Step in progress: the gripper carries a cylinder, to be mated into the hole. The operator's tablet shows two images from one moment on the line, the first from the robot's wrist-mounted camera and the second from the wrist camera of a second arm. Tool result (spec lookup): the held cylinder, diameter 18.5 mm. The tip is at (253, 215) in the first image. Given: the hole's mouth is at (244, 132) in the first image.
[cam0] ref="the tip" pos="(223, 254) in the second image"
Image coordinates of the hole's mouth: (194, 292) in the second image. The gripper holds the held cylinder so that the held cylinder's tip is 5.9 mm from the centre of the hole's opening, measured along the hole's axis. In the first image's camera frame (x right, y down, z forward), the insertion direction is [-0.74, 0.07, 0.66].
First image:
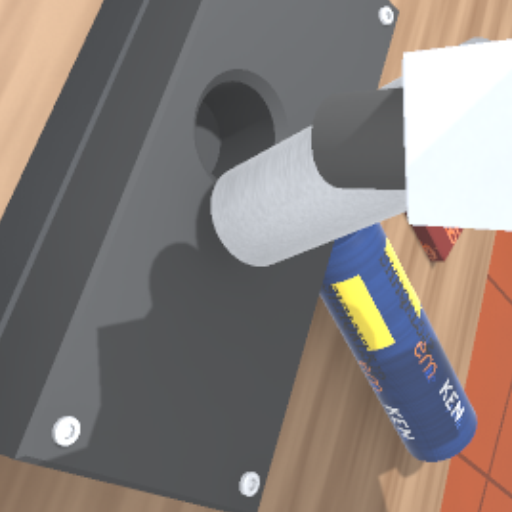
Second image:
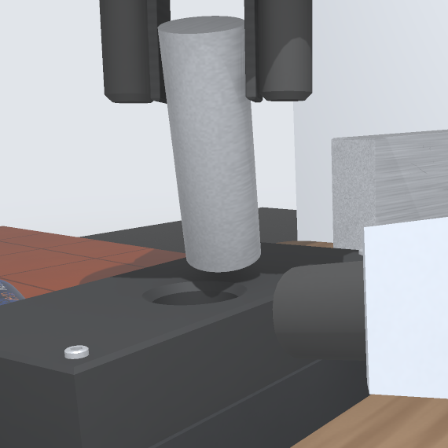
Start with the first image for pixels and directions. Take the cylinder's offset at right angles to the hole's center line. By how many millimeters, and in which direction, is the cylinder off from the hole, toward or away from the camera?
4 mm toward the camera
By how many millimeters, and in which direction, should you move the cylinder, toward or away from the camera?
4 mm away from the camera
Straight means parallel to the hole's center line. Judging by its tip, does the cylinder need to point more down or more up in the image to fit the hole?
up
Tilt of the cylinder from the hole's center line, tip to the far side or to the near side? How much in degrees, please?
1° to the far side
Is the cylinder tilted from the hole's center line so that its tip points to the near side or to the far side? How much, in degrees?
1° to the far side
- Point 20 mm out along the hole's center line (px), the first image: (322, 123)
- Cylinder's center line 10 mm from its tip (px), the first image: (289, 198)
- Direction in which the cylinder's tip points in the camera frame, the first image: [-0.68, 0.35, 0.64]
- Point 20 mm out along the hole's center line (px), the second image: (189, 205)
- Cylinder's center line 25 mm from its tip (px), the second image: (214, 157)
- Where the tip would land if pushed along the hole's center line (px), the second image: (225, 277)
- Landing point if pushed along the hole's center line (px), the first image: (231, 216)
